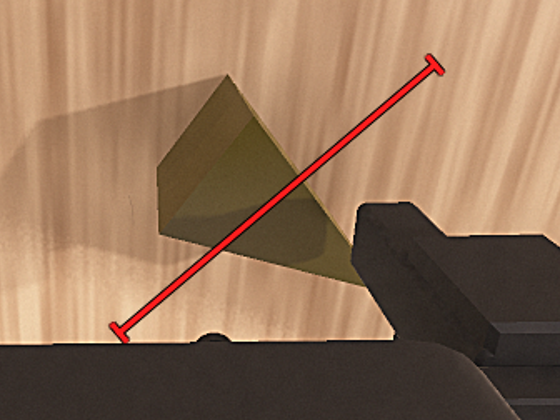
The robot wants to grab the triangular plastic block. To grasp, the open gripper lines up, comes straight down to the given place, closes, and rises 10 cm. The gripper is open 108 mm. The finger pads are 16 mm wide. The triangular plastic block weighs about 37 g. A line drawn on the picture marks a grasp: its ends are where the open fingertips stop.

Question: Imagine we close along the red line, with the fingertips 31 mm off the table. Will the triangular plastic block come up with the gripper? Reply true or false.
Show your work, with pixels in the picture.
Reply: Open fingertips: (119, 332) and (434, 64)
Way in: clear.
The fingers overlap it by 8 mm from their tips.
Width at the pads: 28 mm
Once gripped, the pads press on it about 20° from head-on.
Weight: about 37 g
Center of mass: (251, 182), 2 mm horizontally from the middle of where it's gripped
The pads can hold that.
Answer: true
